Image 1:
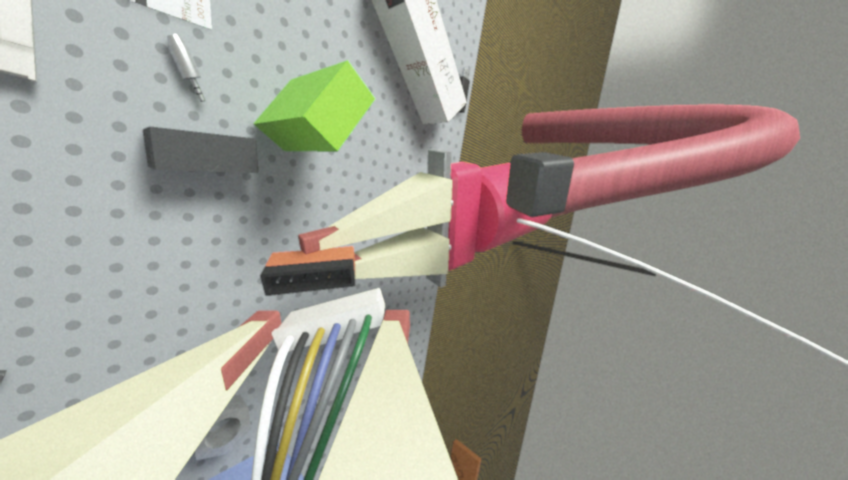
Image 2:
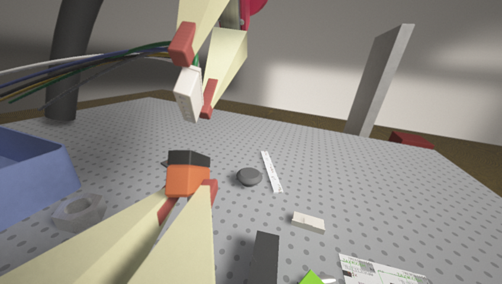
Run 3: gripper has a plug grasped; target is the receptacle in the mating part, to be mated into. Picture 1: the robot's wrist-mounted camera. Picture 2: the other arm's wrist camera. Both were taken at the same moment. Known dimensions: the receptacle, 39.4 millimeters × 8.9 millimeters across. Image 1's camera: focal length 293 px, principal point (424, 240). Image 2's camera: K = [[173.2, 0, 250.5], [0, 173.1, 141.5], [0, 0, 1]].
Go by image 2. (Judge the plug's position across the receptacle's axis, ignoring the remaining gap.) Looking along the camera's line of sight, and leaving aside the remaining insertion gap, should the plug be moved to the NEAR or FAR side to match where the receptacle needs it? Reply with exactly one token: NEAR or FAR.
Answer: FAR

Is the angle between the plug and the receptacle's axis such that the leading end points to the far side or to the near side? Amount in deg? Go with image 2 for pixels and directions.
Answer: Near side, 2 degrees

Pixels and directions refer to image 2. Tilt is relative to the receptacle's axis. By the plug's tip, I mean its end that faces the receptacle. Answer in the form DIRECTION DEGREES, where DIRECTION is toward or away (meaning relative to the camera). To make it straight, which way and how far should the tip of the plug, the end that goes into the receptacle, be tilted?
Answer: away 2

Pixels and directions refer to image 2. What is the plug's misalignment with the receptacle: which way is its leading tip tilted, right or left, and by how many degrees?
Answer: Left, 14 degrees

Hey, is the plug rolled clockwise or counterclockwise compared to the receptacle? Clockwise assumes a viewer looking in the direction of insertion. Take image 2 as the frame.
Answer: Counterclockwise

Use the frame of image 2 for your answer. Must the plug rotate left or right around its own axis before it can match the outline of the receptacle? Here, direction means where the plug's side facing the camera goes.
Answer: Left

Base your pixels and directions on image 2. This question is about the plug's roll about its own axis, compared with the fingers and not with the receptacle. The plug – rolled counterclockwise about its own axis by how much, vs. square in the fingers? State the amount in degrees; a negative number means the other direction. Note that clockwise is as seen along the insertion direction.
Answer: 13
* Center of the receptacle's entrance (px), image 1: (309, 280)
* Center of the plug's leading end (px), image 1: (338, 308)
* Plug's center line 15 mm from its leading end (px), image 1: (330, 326)
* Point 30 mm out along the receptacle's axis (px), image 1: (299, 321)
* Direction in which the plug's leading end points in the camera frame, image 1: [-0.09, -0.21, 0.97]
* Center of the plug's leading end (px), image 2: (186, 110)
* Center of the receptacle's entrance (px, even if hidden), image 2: (193, 154)
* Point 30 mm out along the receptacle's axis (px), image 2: (195, 110)
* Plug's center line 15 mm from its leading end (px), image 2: (194, 89)
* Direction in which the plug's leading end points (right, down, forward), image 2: [-0.22, 0.93, -0.29]
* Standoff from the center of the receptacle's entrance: 24.5 mm
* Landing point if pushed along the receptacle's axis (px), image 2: (183, 151)
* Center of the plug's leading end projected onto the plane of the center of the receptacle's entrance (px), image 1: (340, 278)

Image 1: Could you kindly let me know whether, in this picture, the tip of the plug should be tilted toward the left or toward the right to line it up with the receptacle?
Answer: The tip should be tilted toward the left.

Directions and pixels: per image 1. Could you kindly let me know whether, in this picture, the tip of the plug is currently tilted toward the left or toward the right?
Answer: The tip is tilted toward the right.
